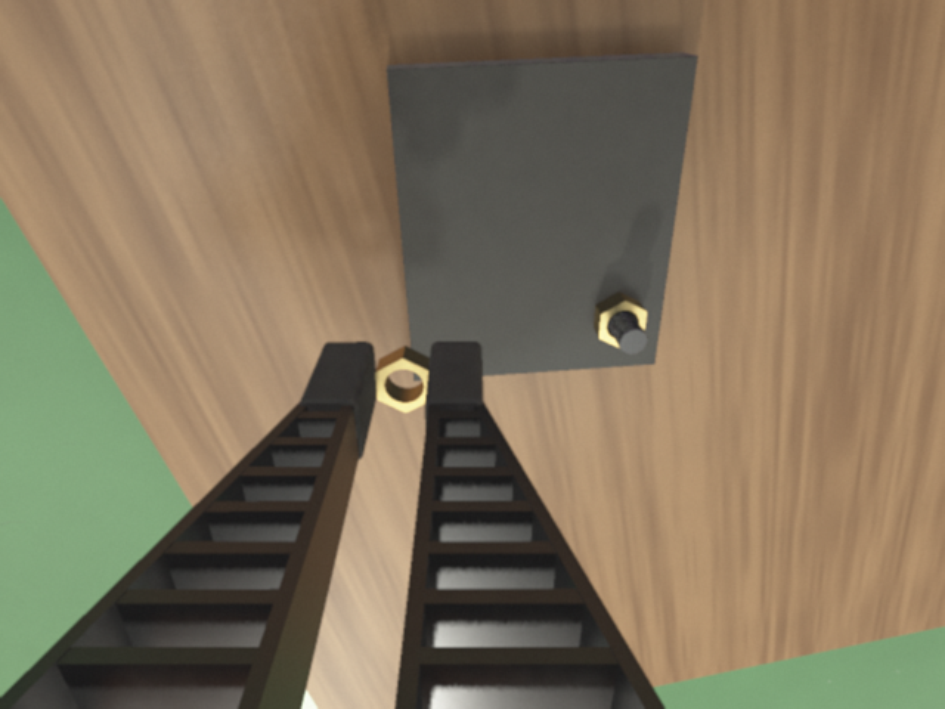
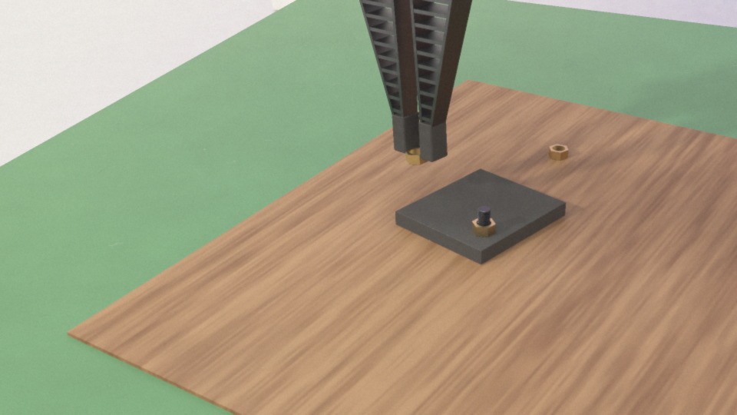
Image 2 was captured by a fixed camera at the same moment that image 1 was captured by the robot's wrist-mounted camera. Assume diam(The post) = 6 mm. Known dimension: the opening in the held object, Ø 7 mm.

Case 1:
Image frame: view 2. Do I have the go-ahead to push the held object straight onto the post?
No. Swing the held object's tail end 3 degrees to the right and 4 degrees nearer to the camera, pivoting on its leading end. Shift the held object 32.1 mm to the right and 31.4 mm nearer to the camera. Then guide it straight on.
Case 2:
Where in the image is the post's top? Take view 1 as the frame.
[633, 342]
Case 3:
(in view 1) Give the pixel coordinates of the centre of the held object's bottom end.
[406, 371]
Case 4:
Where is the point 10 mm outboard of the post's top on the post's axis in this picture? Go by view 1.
[650, 368]
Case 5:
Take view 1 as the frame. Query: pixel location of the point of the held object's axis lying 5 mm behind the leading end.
[404, 386]
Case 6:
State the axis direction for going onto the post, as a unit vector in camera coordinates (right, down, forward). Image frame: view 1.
[-0.08, -0.51, 0.86]
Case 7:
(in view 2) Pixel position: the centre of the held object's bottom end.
[417, 161]
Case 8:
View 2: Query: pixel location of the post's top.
[484, 208]
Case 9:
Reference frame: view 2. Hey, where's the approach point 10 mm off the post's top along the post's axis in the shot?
[484, 189]
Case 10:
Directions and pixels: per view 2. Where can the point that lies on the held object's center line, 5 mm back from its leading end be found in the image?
[416, 151]
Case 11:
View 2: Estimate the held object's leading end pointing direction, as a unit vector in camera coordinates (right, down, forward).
[0.07, 0.91, 0.41]
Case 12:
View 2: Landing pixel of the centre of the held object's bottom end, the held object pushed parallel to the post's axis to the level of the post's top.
[417, 177]
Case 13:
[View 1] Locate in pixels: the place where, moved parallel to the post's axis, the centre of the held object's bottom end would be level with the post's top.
[406, 347]
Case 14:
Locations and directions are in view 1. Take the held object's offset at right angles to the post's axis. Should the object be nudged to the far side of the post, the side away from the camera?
Yes
